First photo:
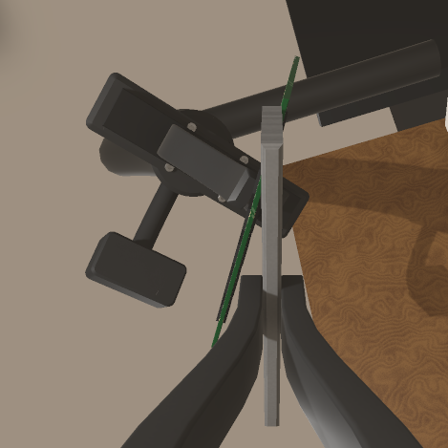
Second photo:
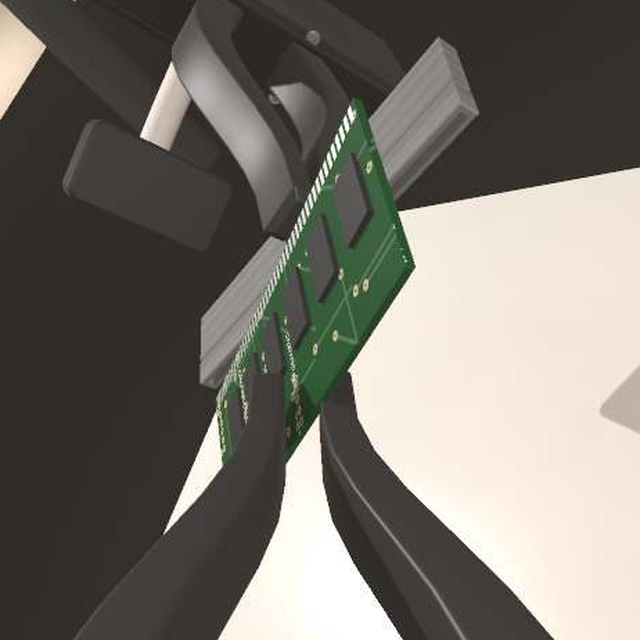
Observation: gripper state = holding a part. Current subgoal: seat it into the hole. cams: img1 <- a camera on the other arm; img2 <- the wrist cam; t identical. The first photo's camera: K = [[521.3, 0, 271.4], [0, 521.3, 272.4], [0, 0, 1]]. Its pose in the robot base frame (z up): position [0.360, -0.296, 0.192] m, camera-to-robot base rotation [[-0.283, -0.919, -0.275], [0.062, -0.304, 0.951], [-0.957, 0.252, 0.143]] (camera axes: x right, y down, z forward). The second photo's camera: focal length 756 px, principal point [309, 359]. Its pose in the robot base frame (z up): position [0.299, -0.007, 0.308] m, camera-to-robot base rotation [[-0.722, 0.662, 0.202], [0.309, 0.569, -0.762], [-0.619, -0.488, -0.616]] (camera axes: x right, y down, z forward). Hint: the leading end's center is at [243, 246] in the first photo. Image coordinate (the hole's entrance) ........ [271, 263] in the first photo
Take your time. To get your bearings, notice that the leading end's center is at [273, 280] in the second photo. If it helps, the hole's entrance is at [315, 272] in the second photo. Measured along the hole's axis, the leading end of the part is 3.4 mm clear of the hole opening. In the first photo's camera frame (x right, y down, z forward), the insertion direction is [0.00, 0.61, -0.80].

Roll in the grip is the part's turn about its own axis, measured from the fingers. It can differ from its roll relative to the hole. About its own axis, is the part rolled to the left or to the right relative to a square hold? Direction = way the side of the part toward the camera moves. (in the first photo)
Left
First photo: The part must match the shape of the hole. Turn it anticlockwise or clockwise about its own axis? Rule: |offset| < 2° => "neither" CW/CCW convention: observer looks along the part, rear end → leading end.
Clockwise
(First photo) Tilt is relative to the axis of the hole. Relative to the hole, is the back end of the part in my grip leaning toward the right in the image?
Yes
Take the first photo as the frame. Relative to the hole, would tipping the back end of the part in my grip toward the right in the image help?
No
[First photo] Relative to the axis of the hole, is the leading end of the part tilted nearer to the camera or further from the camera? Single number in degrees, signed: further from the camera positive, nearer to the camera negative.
0.3
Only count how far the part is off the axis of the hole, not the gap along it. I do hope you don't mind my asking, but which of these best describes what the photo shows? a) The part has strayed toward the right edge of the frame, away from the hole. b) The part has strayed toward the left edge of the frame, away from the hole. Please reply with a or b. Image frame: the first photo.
b
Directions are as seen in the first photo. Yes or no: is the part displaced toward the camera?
Yes
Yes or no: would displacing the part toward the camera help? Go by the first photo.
No
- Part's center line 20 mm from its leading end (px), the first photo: [252, 212]
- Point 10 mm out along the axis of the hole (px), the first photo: [272, 245]
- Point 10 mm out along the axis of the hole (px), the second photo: [319, 306]
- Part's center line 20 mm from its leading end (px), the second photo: [286, 355]
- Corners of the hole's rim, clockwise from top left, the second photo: [453, 119], [461, 124], [217, 381], [211, 379]
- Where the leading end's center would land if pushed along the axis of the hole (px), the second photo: [272, 269]
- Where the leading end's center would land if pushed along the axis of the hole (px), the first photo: [242, 252]
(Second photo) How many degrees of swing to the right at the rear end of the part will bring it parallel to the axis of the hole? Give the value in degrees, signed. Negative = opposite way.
-5.0
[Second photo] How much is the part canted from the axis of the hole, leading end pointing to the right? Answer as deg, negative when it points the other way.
-5.0
